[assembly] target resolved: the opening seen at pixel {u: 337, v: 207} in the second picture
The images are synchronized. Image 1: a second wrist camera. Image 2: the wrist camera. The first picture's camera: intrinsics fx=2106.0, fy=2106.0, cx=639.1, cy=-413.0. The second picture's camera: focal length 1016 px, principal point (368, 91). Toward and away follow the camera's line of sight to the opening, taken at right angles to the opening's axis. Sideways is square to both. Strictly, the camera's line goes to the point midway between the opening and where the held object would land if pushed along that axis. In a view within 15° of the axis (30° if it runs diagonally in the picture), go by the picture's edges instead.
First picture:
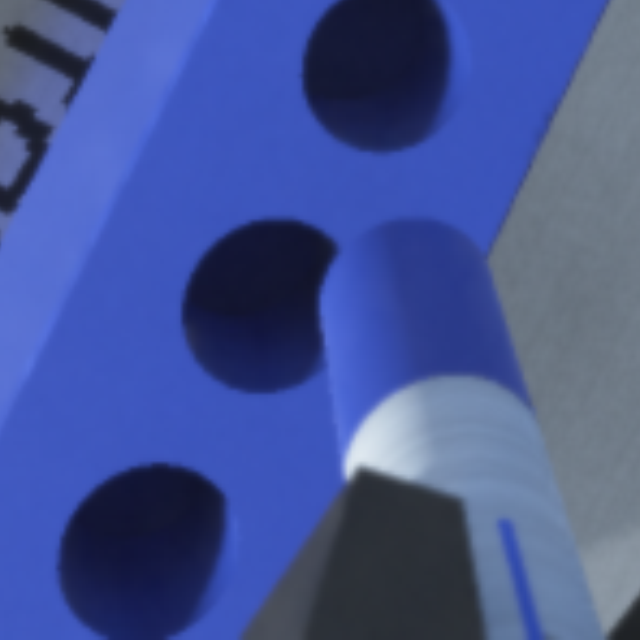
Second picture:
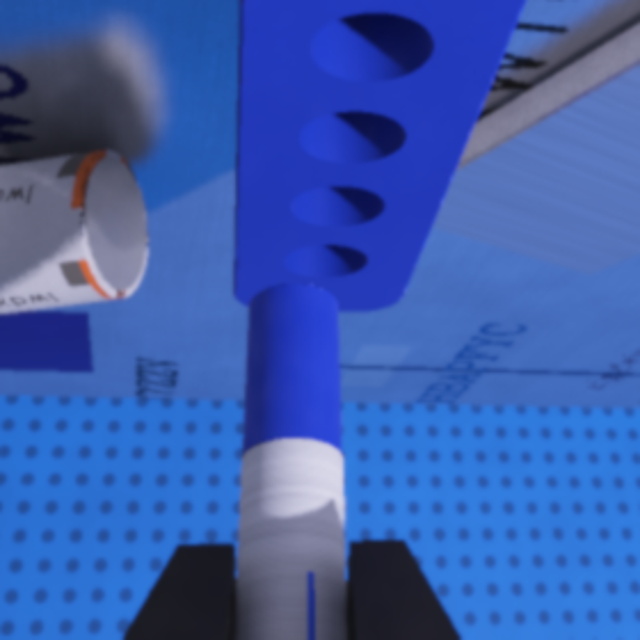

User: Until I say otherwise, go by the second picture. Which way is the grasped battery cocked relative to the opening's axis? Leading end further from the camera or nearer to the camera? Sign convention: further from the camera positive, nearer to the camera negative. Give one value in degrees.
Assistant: 11
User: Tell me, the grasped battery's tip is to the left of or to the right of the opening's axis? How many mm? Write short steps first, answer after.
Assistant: Leading end at (293, 305), opening at (337, 207)
Gap along the axis ≈ 10.0 mm
Pushed straight in, it lands at (294, 226)
Its miss has a component of 44.0 px to the left
Scale that way ≈ 8.32 px/mm
Offset = 44.0 / 8.32 = 5.3 mm
Final answer: 5.3 mm left
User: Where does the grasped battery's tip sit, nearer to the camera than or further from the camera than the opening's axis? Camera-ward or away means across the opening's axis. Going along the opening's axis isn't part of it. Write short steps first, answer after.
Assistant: The second picture: leading end at (293, 305), opening at (337, 207)
The first picture: leading end at (406, 295), opening at (270, 305)
Let g be the gap along the axis, d the offset away from the second picture's camera, and s the offset to the right in the second picture
s ≈ -5.3 mm
In the second picture it looks 11.3 mm out along the axis: 0.9 g + 0.43 d + 0.01 s = 11.3
In the first picture it looks 3.1 mm out along the axis: 0.32 g - 0.67 d - 0.66 s = 3.1
Solving: g = 10.0 mm, d = 5.4 mm
Final answer: Further
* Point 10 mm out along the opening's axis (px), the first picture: (291, 356)
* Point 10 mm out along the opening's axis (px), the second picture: (339, 287)
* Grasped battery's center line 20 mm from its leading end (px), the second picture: (292, 473)
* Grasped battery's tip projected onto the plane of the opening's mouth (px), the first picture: (377, 249)
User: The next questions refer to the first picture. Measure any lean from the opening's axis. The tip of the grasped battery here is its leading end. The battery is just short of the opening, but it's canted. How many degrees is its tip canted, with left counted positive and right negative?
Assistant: -9°
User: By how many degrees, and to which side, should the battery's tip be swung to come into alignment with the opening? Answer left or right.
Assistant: 9 degrees, left
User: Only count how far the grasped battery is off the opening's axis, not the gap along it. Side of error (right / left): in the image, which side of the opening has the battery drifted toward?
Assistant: Right
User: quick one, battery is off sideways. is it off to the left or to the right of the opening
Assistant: to the right
